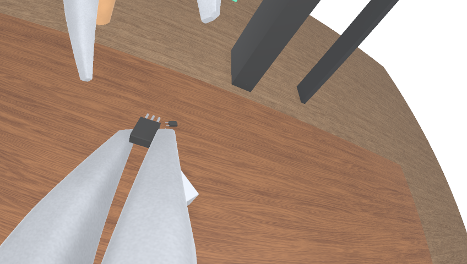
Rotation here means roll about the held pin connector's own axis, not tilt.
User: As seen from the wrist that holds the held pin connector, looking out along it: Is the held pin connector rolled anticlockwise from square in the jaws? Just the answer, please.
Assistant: No
